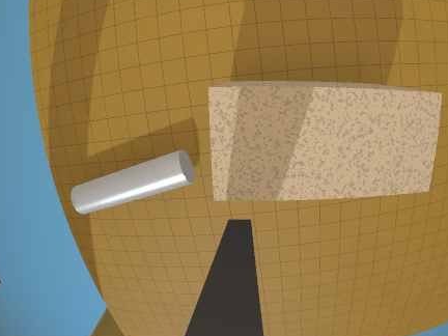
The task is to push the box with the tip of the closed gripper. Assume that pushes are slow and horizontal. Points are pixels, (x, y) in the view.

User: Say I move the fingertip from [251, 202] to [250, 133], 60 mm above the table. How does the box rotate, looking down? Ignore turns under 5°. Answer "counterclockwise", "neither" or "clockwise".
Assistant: clockwise
